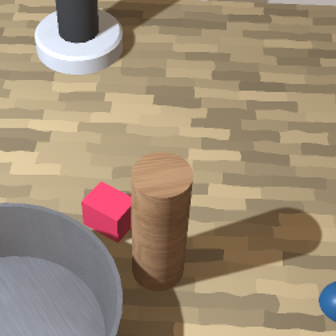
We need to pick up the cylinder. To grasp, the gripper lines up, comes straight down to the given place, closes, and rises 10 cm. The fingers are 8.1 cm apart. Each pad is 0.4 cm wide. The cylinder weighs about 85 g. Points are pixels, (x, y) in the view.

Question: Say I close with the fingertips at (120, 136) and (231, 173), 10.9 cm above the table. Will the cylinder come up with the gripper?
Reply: No
